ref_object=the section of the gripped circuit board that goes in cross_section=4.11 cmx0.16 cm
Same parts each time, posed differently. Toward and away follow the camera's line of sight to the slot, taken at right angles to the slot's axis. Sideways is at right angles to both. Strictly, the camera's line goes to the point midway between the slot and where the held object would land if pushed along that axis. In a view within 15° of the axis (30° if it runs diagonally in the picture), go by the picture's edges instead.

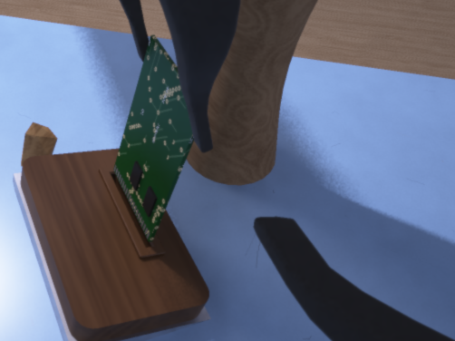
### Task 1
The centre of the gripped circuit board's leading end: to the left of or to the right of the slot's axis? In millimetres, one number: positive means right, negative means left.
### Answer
0.0
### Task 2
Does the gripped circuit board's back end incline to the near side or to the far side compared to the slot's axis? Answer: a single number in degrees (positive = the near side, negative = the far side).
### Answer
0
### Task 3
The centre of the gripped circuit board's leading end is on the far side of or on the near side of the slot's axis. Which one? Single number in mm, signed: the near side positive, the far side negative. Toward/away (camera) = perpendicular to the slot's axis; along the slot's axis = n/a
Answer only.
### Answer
0.0
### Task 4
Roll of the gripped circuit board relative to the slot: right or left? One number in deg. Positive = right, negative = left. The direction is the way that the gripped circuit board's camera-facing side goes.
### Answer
0

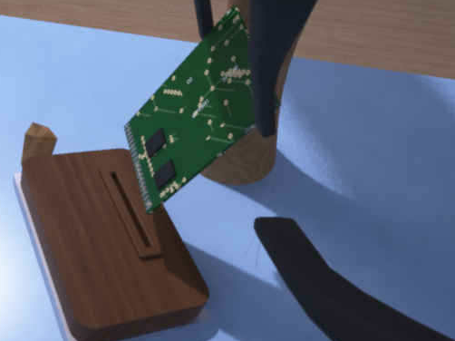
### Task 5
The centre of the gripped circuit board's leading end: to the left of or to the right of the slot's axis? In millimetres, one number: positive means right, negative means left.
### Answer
-2.8
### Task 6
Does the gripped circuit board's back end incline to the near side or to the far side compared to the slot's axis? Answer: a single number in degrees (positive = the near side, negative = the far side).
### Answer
1
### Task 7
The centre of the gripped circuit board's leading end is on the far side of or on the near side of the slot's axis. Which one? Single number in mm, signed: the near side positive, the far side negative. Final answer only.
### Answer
-0.8
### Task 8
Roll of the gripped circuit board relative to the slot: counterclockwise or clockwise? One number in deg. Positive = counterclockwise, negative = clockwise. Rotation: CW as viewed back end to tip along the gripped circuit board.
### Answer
-4

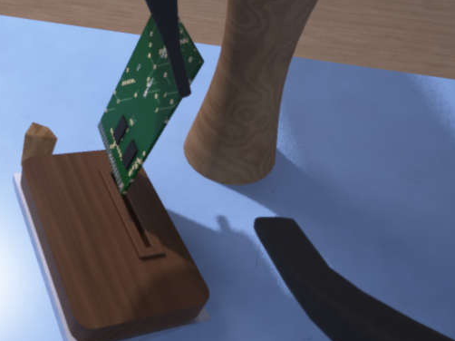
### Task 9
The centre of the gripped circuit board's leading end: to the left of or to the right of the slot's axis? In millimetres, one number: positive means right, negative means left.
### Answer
-14.2
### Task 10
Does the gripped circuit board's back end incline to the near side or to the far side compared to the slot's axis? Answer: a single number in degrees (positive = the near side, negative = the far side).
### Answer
-3
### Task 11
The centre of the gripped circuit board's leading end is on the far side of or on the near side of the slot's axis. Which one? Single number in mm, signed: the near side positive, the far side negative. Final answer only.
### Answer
-14.9
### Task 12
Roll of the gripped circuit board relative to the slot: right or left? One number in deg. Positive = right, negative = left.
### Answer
-5

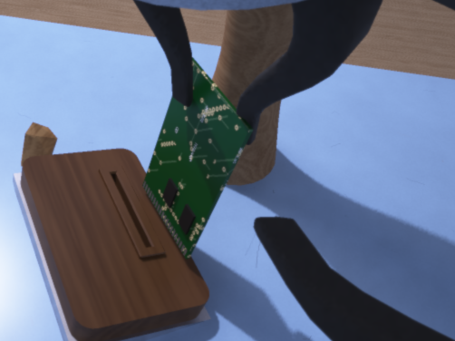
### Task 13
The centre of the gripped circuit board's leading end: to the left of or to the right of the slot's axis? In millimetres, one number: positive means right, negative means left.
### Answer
15.2
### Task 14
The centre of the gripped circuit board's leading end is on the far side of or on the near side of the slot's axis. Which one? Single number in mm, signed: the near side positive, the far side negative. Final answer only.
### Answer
1.4
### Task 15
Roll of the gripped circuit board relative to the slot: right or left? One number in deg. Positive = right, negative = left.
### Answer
3

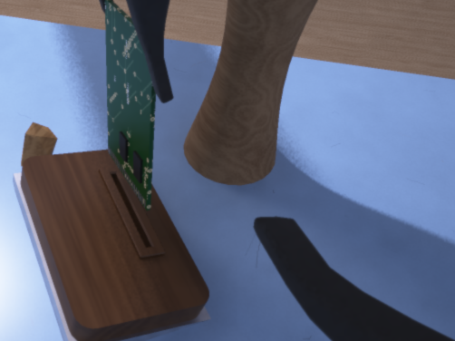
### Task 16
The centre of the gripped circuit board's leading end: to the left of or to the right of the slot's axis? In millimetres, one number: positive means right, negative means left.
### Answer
-4.6
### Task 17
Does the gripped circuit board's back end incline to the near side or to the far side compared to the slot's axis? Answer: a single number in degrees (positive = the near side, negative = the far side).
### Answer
-3
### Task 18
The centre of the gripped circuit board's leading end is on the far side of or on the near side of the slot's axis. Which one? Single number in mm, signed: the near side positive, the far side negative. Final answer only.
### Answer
-1.6
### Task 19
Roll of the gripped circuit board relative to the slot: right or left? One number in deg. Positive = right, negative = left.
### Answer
0

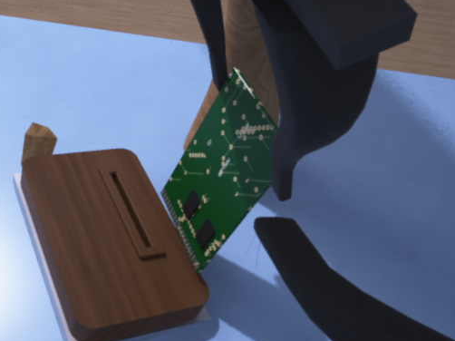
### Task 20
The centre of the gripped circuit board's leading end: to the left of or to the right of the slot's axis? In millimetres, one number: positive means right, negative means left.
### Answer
22.3
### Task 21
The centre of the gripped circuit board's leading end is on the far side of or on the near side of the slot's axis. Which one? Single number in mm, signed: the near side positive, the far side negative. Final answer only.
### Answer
4.4
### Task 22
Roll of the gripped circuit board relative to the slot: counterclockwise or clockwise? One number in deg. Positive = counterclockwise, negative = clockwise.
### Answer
-2

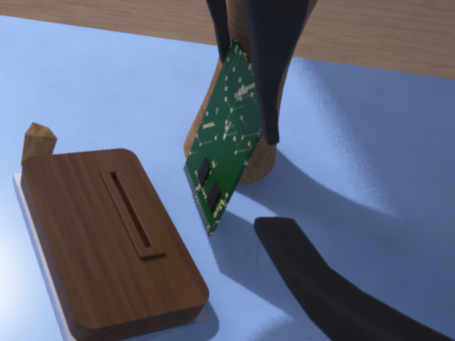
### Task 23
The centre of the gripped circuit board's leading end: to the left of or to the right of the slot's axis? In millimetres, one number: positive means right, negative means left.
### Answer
25.0
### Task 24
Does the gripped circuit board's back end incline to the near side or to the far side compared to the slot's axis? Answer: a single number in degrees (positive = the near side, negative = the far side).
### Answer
-2
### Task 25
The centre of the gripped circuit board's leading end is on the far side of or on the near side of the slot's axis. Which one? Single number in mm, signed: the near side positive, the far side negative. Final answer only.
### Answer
-16.8
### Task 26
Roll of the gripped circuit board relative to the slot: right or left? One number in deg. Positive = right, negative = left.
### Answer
-11

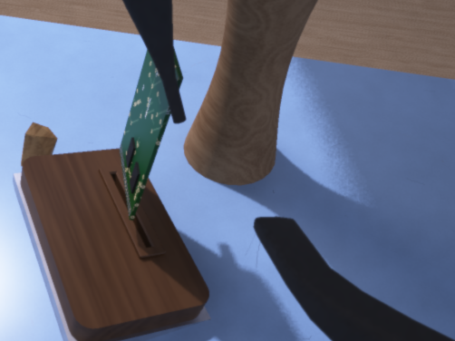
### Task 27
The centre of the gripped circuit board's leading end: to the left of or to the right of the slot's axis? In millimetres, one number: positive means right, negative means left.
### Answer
-5.1
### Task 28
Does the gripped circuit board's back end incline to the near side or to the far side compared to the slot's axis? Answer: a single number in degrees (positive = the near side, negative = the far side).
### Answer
0
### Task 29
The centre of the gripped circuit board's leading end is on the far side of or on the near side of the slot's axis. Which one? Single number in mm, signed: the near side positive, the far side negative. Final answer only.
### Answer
-4.1
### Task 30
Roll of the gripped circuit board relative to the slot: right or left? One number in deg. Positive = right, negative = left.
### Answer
-15
